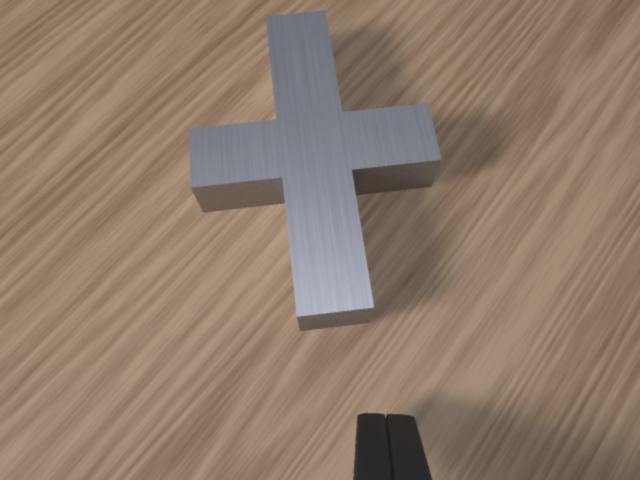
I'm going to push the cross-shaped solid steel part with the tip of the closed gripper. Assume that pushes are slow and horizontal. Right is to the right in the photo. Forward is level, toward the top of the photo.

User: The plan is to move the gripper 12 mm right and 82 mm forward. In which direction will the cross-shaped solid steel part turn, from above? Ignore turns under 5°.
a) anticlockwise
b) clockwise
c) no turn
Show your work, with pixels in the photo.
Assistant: The push goes from [384, 422] to [415, 103].
In the photo, it goes mostly up.
The center of mass is at [313, 158].
The push's line passes right of the center of mass.
Pushing up, right of the center of mass, turns it counterclockwise.
Answer: a
